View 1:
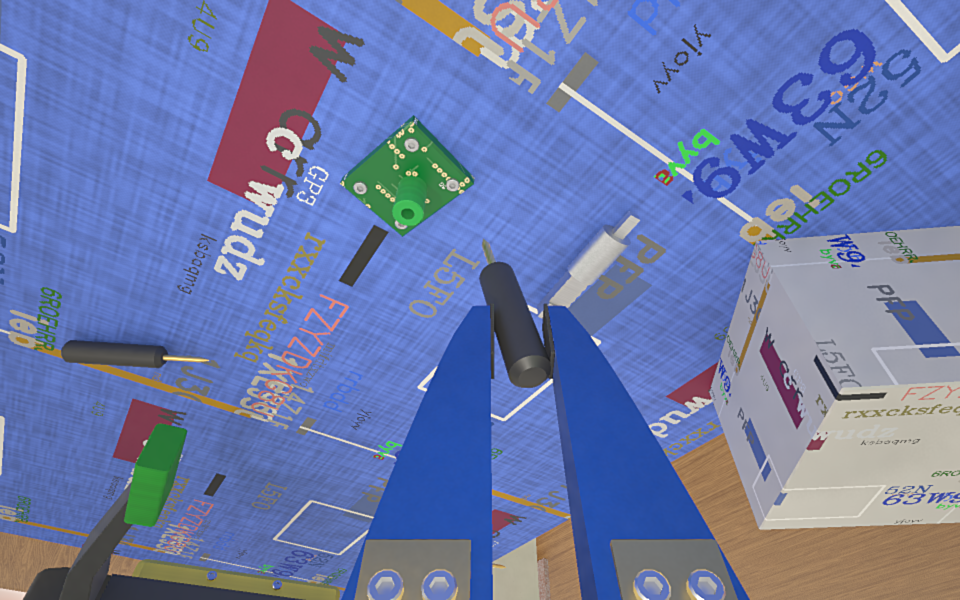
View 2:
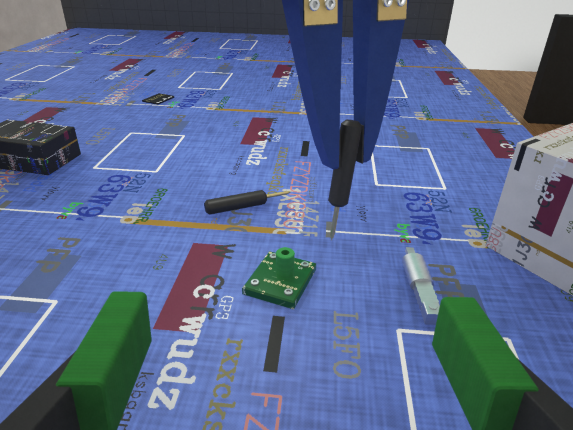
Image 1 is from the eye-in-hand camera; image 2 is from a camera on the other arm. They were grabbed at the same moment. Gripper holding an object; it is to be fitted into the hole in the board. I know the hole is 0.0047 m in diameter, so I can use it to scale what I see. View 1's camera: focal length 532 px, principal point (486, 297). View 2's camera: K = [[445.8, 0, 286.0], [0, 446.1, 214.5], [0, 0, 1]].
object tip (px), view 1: (483, 239)
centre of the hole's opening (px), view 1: (407, 213)
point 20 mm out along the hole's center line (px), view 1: (400, 250)
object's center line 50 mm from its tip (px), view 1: (515, 331)
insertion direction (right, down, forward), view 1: [0.01, -0.69, 0.72]
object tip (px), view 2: (331, 240)
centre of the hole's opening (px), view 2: (285, 252)
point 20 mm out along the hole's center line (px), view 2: (285, 222)
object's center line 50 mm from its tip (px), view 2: (346, 154)
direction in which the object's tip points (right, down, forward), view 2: [-0.12, 0.93, 0.35]
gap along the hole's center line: 4.7 mm
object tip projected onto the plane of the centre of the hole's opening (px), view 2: (330, 246)
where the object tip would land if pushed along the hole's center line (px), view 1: (483, 230)
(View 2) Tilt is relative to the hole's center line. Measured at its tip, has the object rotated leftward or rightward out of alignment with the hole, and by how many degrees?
Leftward, 5°
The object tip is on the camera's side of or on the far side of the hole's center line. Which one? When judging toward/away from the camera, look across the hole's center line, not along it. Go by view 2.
far side
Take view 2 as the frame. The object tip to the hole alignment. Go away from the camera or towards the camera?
towards
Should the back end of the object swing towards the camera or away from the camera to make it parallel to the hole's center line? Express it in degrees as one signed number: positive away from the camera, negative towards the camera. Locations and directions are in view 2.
-12
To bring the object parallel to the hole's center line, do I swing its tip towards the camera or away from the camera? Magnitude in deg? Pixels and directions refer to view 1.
towards, 9°
